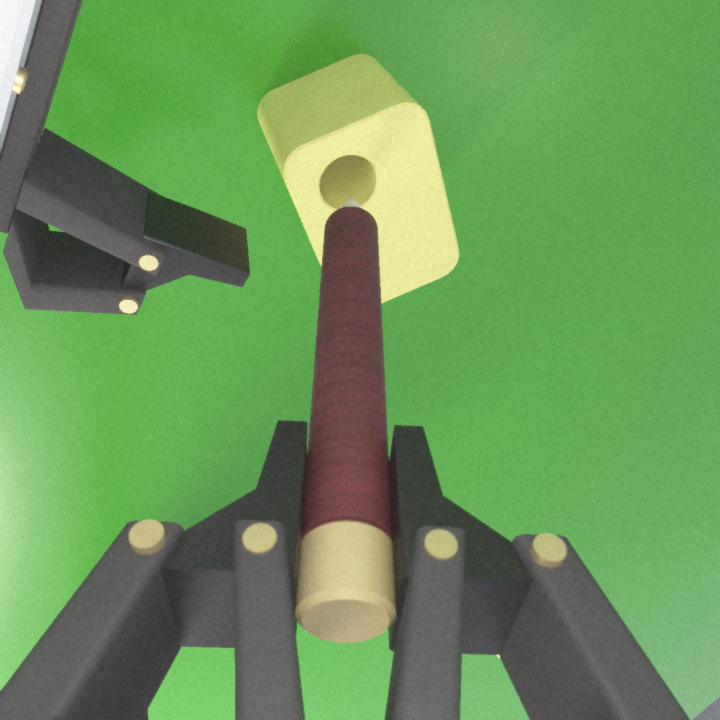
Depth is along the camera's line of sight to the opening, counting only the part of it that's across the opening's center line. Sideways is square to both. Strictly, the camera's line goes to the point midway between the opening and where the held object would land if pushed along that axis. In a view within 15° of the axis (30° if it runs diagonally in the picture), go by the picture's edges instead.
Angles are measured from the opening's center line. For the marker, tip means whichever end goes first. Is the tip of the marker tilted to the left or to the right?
The tip is tilted to the right.
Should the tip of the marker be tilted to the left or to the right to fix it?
The tip should be tilted to the left.
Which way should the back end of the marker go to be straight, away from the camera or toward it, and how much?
Away from the camera, 8 degrees.
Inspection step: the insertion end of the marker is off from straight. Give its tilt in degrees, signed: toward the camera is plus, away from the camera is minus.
-8°
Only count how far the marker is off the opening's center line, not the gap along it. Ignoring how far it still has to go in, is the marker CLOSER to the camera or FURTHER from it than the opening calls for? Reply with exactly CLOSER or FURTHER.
FURTHER
